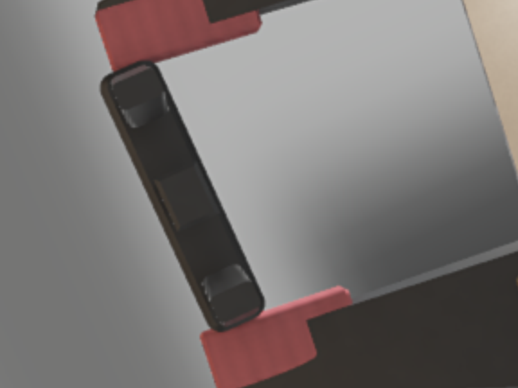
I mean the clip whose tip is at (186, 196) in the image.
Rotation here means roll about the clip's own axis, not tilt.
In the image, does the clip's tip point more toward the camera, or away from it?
Toward
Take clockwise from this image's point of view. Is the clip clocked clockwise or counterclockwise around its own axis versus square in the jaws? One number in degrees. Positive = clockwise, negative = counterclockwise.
-7
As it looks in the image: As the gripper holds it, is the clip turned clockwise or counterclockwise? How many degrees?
Counterclockwise, 7 degrees
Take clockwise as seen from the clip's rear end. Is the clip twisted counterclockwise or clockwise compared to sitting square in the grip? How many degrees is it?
Clockwise, 7 degrees
